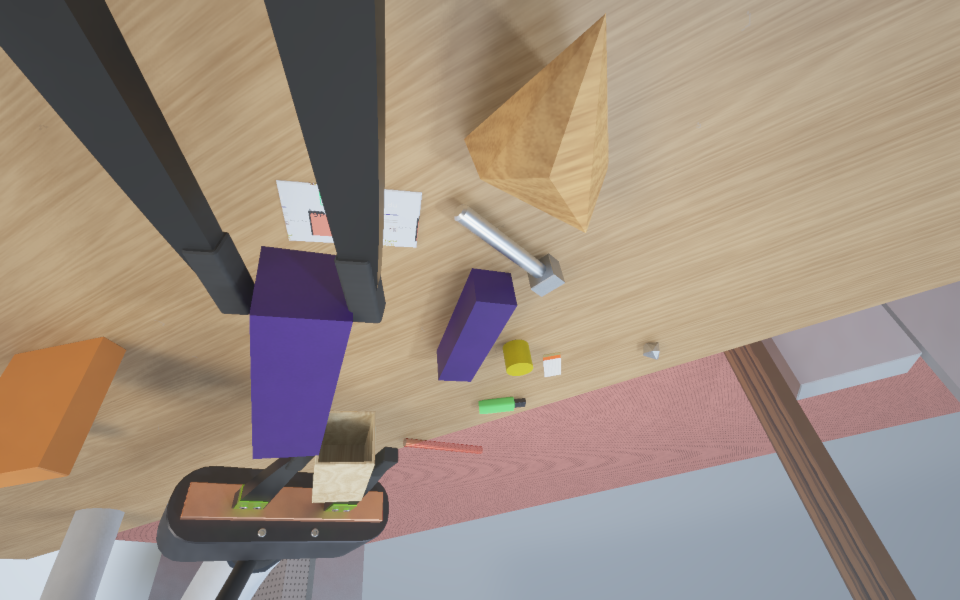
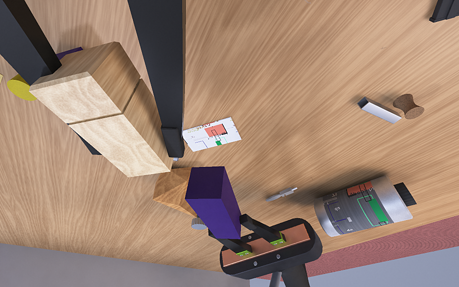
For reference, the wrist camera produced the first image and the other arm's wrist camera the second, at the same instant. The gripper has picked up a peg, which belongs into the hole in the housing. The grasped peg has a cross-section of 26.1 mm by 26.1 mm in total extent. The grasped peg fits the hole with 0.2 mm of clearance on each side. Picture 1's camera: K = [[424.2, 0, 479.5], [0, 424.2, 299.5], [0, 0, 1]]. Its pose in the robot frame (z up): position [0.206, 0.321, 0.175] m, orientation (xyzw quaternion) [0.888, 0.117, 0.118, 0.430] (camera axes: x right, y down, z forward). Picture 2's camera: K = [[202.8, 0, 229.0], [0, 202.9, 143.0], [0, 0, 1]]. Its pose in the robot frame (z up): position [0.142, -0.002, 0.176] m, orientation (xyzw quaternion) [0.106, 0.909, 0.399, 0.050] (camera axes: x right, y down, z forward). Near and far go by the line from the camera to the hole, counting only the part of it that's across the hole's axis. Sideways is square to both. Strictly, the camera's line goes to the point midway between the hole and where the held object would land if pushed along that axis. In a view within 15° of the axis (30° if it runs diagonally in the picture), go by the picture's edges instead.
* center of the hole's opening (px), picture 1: (347, 436)
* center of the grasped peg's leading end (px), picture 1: (288, 428)
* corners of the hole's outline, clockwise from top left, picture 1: (323, 412), (373, 413), (371, 461), (317, 462)
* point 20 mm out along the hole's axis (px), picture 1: (350, 420)
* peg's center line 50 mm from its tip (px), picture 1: (295, 371)
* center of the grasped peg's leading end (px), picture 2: (205, 181)
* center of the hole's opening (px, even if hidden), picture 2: (155, 156)
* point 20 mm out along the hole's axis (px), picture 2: (168, 172)
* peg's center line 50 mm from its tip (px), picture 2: (219, 208)
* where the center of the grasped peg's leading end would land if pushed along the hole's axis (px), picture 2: (191, 159)
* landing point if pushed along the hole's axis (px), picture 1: (289, 451)
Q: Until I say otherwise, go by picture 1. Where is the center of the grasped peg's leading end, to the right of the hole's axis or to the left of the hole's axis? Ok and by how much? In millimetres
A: left, 27.2 mm
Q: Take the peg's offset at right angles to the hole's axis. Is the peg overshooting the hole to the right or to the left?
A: left
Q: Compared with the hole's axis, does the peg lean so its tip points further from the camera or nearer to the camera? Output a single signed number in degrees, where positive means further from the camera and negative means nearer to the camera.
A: -1
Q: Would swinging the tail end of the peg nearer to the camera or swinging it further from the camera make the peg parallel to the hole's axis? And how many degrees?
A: nearer, 1°
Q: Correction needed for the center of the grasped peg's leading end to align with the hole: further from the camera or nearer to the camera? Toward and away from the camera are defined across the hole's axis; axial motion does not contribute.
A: further
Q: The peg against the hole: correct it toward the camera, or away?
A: away
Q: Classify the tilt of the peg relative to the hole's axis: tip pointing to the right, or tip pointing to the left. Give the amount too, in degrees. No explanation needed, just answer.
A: left, 4°
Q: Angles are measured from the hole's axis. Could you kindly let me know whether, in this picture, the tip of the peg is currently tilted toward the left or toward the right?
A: The tip is tilted toward the left.
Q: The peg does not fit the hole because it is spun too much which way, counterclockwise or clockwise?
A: counterclockwise
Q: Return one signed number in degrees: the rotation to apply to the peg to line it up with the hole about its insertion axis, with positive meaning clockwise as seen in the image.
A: 4
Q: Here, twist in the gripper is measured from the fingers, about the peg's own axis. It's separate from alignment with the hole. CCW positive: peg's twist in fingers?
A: +14°
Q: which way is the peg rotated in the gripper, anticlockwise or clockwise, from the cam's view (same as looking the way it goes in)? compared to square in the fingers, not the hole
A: anticlockwise
